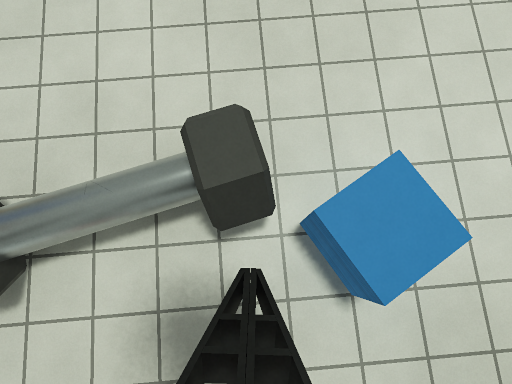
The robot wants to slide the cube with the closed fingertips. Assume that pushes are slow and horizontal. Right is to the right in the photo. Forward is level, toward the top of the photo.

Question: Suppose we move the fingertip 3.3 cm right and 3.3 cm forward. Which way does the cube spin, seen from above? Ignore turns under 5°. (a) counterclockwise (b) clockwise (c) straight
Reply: b
